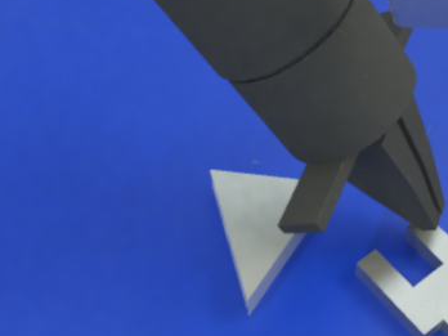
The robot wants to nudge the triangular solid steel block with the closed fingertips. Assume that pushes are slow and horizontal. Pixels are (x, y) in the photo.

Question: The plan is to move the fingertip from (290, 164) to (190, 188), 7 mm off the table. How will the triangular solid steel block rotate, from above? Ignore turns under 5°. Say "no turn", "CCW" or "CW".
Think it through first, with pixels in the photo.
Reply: In the photo, it goes mostly left.
The center of mass is at (263, 224).
The push's line passes above the center of mass.
Pushing left, above the center of mass, turns it counterclockwise.
Answer: CCW
